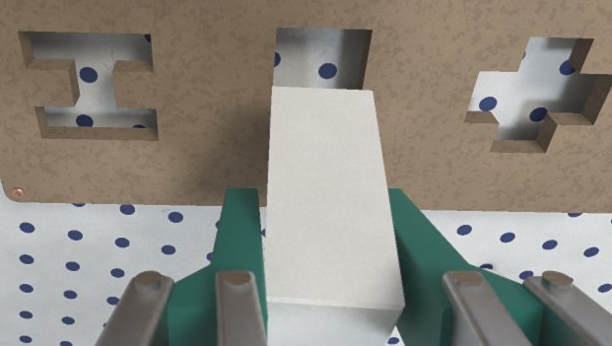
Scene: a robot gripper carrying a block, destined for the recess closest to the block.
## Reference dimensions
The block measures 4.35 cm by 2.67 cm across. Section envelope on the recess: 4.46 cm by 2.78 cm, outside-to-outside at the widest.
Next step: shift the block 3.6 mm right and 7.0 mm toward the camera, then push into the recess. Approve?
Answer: Not yet. Swing the block's rear end 7° right and 11° toward the camera, pivoting on its leading end. Then make that move, and slide it straight in.
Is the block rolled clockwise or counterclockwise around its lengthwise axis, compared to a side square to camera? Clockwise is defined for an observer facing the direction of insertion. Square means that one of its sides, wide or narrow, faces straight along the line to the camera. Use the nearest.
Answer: clockwise
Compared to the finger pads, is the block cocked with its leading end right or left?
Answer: right
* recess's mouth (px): [316, 94]
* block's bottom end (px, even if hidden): [314, 140]
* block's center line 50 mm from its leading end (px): [320, 302]
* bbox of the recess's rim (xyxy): [268, 27, 372, 152]
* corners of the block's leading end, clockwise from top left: [274, 86], [369, 90], [347, 185], [269, 181]
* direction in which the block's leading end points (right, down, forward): [0.07, -0.71, 0.70]
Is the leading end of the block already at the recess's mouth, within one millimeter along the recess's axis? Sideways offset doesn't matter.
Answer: no
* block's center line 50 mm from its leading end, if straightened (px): [341, 276]
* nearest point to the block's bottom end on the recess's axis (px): [322, 119]
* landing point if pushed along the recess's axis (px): [309, 114]
